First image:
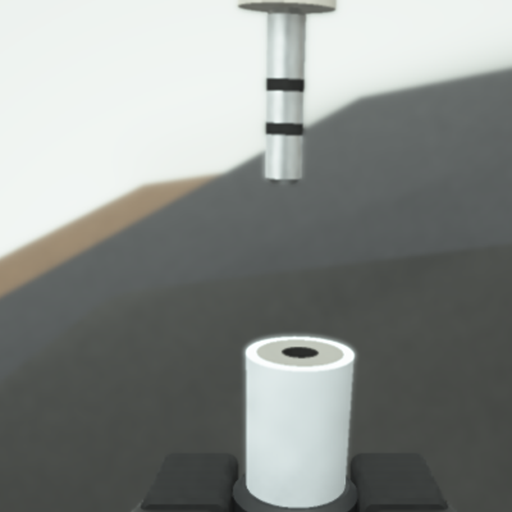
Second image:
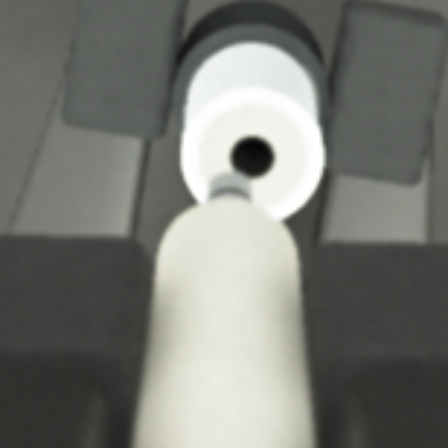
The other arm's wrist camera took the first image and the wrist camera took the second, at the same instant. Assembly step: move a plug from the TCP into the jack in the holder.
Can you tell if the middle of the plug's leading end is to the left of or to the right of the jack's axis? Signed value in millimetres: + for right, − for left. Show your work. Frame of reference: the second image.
Tip at (229, 192), jack at (252, 157)
Gap along the axis ≈ 15.8 mm
Pushed straight in, it lands at (230, 127)
Its miss has a component of 21.6 px left
Scale that way ≈ 12.69 px/mm
Offset = 21.6 / 12.69 = 1.7 mm
=> -1.7
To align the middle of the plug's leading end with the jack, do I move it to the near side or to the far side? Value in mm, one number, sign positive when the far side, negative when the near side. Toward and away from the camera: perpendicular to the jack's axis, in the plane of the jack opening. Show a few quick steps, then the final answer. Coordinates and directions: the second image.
The second image: tip at (229, 192), jack at (252, 157)
The first image: tip at (283, 183), jack at (300, 352)
Let g be the gap along the axis, d the offset away from the second image's camera, and s the offset to the right in the second image
s ≈ -1.7 mm
In the second image it looks 2.4 mm out along the axis: 0.3 g + 0.95 d + 0.02 s = 2.4
In the first image it looks 15.7 mm out along the axis: 0.95 g - 0.3 d + 0.06 s = 15.7
Solving: g = 15.9 mm, d = -2.4 mm
=> 2.4
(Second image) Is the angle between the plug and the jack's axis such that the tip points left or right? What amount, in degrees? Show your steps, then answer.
Tip at (229, 192)
30 mm back along its center line: (225, 376)
If it were straight, that would be at (225, 376)
The difference has a component of 0.0 px left
At about 19.11 px/mm, that's 0.0 / 19.11 = 0.0 mm
Its tail end leans asin(0.0 / 30) = 0° that way
=> 0°
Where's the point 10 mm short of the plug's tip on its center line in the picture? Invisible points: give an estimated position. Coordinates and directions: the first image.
(285, 62)
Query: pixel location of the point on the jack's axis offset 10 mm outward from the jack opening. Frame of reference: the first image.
(303, 251)
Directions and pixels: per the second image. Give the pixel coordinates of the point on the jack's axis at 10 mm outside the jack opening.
(253, 198)
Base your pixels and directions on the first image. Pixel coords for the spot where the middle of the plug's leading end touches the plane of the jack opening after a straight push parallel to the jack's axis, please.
(279, 346)
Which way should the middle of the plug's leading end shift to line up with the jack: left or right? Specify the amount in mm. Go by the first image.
right, 2.1 mm
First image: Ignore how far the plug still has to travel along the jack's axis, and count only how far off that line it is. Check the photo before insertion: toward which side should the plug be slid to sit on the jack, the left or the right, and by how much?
The right, 2.1 mm
